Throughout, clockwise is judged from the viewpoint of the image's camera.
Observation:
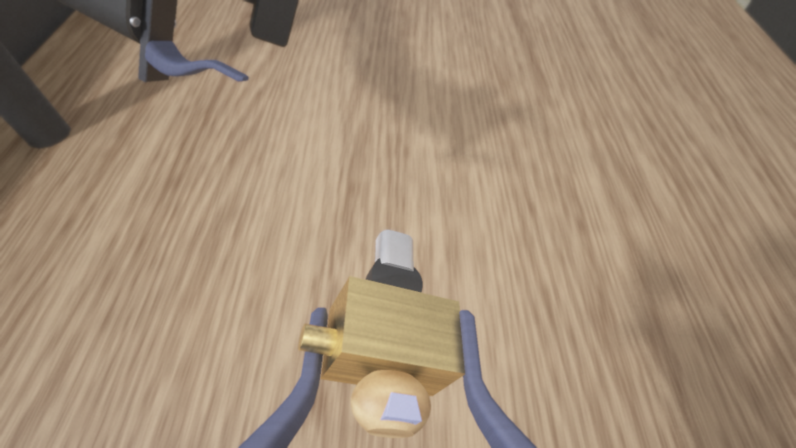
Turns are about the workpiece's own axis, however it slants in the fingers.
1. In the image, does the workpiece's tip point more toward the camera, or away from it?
Away
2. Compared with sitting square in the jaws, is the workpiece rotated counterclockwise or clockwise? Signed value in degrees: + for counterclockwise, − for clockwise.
-22
